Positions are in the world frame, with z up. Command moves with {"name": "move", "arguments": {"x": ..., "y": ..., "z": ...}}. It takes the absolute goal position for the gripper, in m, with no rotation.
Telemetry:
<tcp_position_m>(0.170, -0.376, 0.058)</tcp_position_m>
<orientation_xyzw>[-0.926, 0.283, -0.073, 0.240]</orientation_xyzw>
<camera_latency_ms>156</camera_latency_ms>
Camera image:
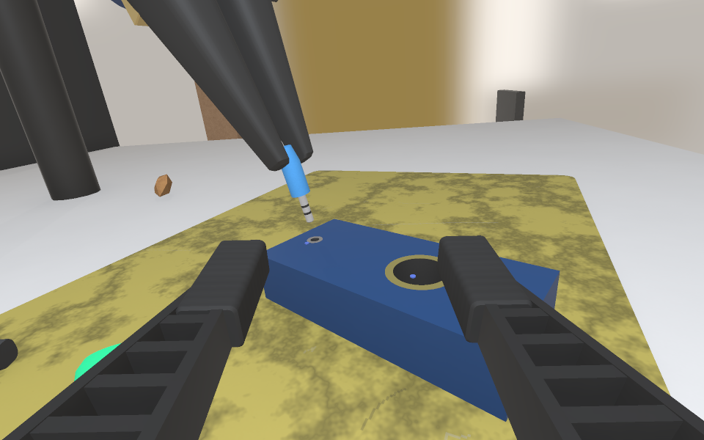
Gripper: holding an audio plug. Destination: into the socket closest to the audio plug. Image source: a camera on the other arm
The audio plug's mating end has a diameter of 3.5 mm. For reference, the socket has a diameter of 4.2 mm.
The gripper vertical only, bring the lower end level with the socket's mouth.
{"name": "move", "arguments": {"x": 0.170, "y": -0.376, "z": 0.050}}
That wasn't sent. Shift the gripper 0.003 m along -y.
{"name": "move", "arguments": {"x": 0.170, "y": -0.379, "z": 0.058}}
